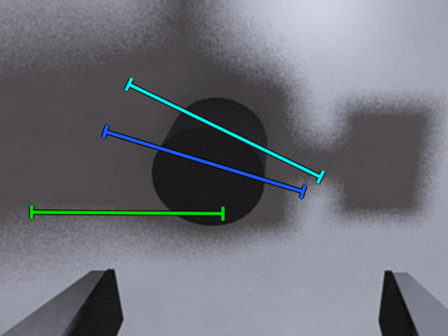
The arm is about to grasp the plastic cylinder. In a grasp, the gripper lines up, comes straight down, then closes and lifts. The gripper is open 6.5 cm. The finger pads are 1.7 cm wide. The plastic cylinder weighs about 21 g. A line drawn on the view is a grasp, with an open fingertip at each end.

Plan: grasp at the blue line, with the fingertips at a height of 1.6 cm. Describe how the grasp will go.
It's held firmly, and lifts cleanly.
